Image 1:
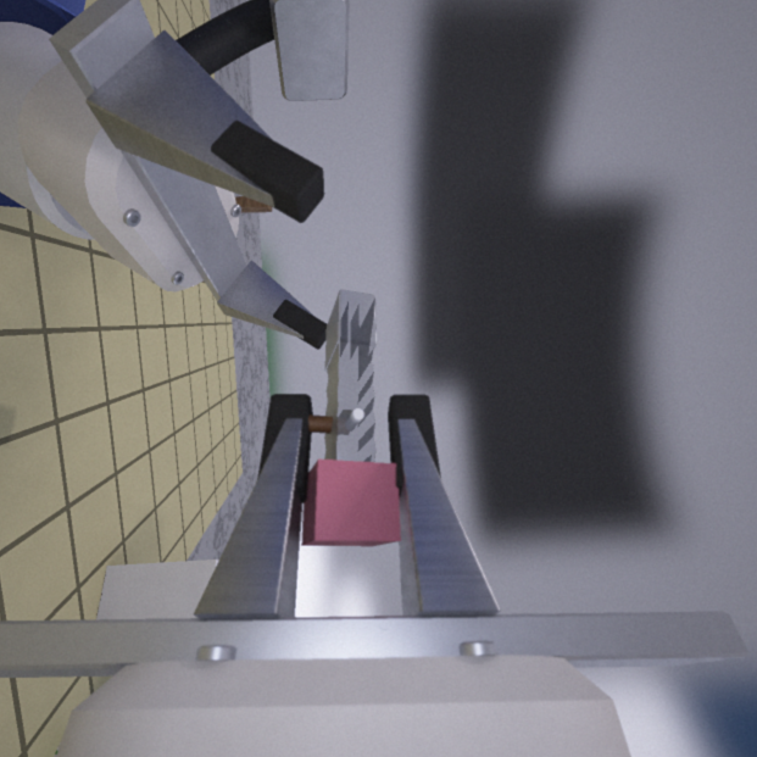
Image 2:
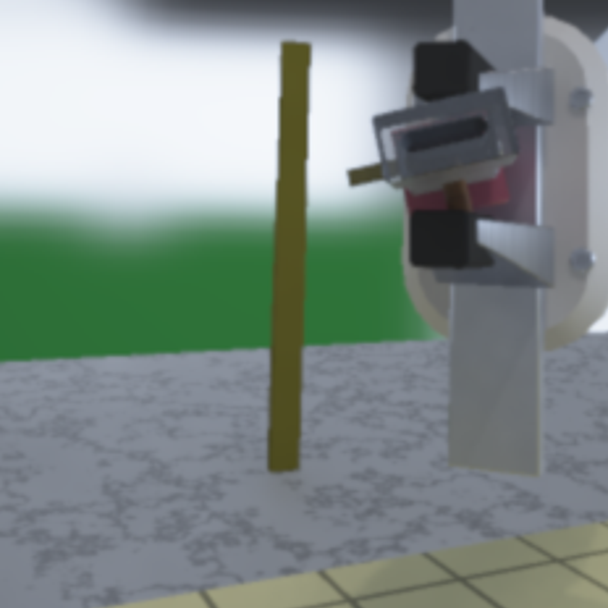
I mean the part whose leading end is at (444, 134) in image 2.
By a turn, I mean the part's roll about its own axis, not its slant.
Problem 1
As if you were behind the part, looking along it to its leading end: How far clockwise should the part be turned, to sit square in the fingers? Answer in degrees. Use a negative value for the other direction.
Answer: -14
